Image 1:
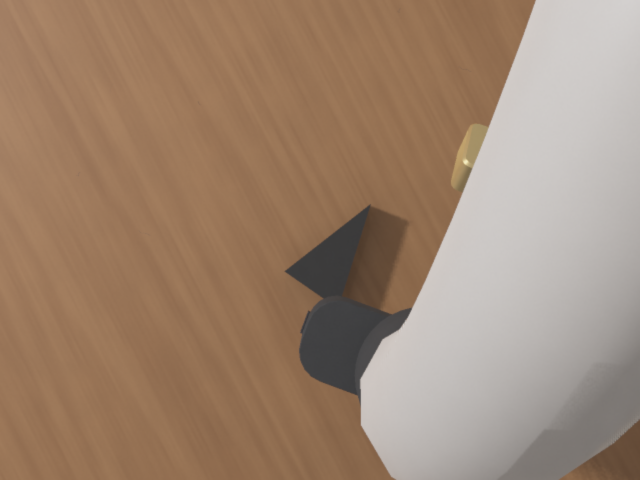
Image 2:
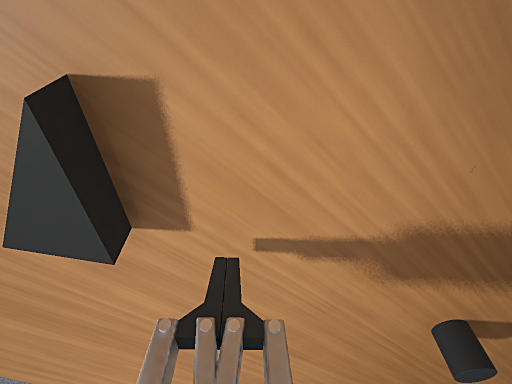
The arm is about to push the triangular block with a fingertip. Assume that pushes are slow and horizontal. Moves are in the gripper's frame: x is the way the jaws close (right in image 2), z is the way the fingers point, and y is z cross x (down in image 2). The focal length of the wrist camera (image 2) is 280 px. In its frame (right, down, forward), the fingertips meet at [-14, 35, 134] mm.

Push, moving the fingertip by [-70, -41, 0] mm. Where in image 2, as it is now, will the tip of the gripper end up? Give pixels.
[39, 194]

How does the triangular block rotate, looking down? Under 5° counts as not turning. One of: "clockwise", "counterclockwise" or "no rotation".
clockwise
